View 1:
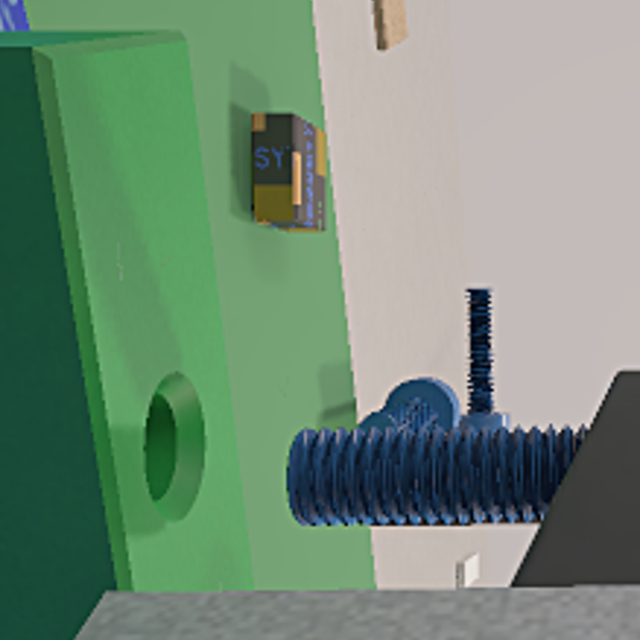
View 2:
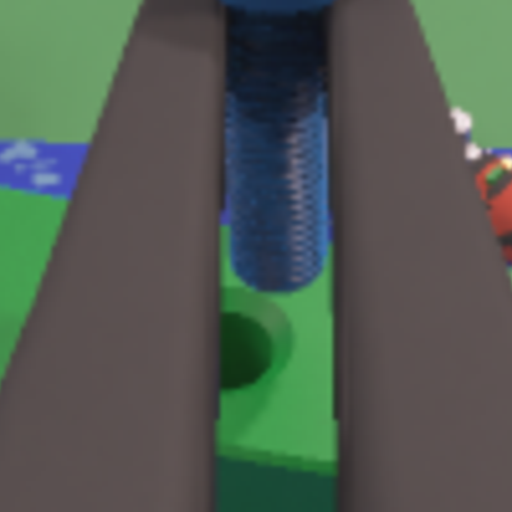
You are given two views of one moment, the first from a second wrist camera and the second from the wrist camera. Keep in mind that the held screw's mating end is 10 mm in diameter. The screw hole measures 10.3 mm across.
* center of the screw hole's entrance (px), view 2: [225, 339]
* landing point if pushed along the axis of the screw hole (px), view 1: [197, 477]
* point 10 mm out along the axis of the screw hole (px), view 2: [224, 281]

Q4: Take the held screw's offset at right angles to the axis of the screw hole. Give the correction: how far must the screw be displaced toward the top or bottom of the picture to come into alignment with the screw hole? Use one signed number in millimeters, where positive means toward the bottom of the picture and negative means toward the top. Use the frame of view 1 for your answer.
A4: -3.0 mm

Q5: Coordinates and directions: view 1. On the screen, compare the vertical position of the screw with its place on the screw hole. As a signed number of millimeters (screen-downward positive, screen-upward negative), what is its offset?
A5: +3.0 mm

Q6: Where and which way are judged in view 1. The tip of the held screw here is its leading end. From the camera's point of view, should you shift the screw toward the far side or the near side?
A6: The near side

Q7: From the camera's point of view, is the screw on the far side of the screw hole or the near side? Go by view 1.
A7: The far side
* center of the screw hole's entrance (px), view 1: [176, 446]
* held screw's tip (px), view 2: [277, 258]
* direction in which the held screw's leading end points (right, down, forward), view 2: [0.00, 0.80, 0.60]
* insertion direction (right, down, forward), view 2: [-0.01, 0.81, 0.59]
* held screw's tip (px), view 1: [302, 477]
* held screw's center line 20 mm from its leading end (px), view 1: [503, 474]
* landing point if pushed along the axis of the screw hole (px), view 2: [276, 319]
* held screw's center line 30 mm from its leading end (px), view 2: [278, 44]
